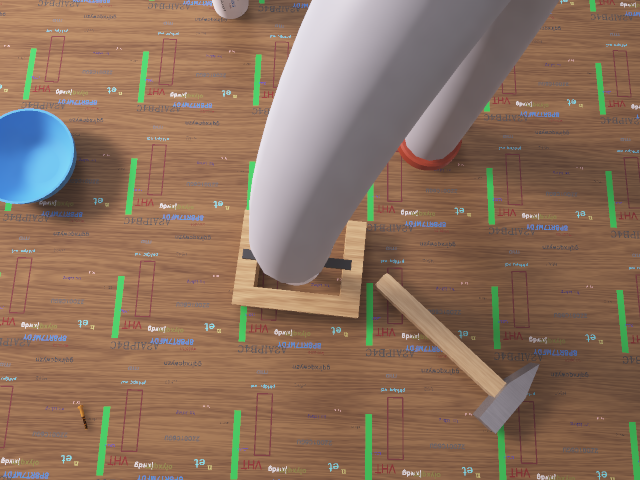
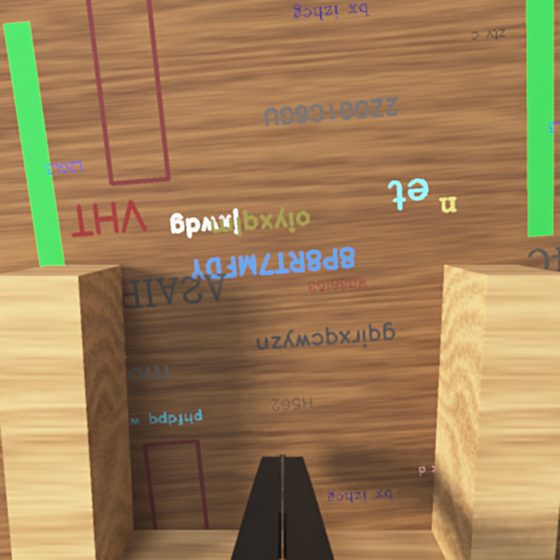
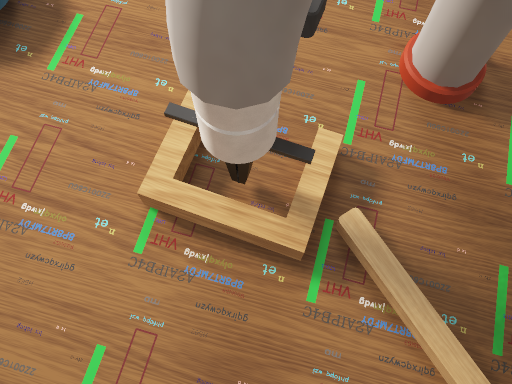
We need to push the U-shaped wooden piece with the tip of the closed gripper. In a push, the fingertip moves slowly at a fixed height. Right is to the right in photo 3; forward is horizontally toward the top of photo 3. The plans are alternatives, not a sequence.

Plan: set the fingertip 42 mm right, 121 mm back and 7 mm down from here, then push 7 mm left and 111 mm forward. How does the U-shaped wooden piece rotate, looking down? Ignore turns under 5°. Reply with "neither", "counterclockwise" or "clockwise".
counterclockwise

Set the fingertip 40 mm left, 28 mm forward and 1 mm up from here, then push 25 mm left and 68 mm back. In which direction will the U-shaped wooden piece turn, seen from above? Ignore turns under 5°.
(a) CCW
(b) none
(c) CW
a

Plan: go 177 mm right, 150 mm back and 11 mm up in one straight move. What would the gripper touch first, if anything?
The U-shaped wooden piece
